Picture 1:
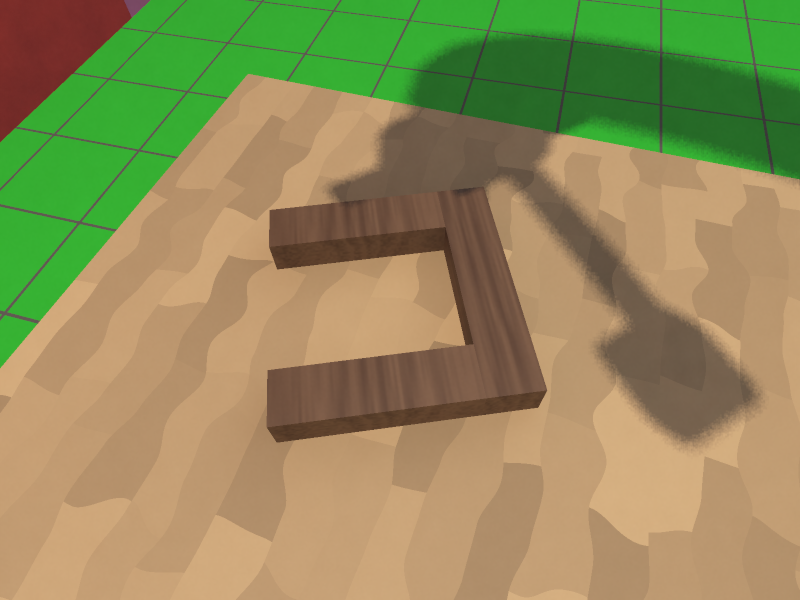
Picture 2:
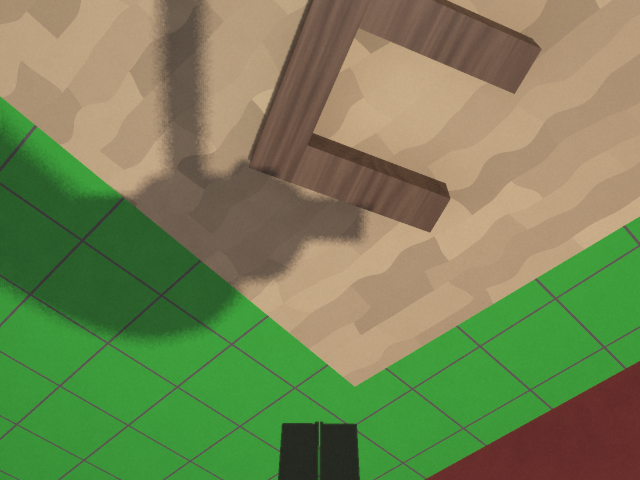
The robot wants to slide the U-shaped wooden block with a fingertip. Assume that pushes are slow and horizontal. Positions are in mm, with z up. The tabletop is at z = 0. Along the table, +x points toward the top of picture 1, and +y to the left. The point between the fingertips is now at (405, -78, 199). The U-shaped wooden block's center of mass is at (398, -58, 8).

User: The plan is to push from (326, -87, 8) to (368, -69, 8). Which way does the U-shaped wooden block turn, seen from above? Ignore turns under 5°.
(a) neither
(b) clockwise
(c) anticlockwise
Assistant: a
